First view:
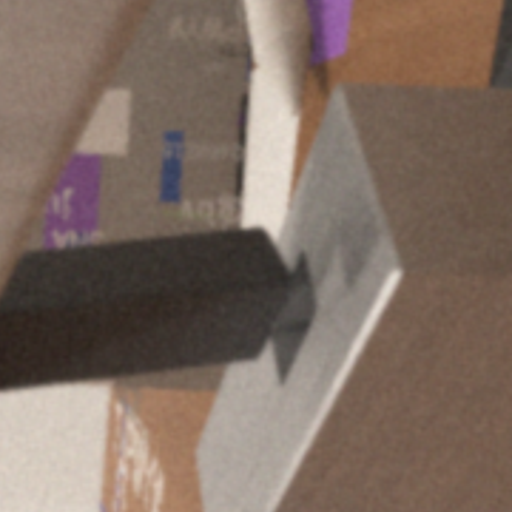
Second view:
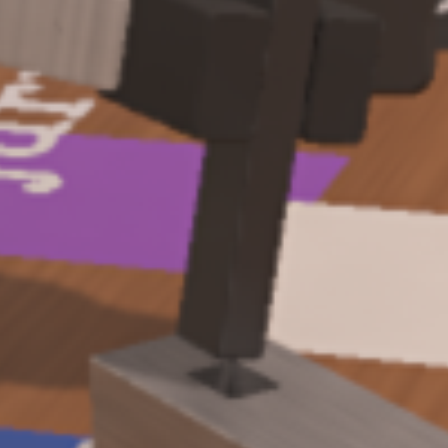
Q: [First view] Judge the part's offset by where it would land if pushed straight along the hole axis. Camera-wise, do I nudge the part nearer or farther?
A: farther
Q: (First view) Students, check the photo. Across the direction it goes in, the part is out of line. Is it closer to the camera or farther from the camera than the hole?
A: Closer
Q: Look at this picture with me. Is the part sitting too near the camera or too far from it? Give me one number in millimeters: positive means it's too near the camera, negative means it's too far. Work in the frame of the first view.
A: +2.1 mm
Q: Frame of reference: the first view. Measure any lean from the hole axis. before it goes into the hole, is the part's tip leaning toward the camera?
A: no
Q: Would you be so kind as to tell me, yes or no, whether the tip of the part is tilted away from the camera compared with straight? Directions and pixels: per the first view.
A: Yes
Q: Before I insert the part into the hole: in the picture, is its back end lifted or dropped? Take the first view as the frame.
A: Dropped
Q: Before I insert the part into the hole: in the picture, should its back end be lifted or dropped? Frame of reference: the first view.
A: Lifted
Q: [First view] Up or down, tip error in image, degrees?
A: Up 9°
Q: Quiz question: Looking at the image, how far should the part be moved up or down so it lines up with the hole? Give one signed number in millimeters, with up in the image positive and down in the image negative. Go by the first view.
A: -2.2 mm
